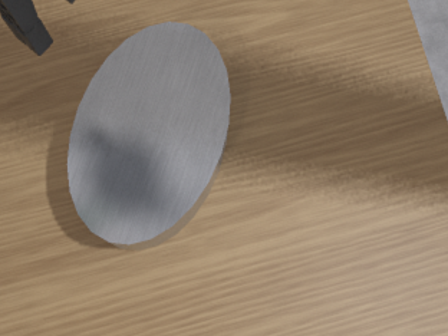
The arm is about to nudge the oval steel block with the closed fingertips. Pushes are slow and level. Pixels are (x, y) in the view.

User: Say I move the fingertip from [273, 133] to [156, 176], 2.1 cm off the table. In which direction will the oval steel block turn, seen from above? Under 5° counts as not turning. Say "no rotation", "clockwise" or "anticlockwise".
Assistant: clockwise
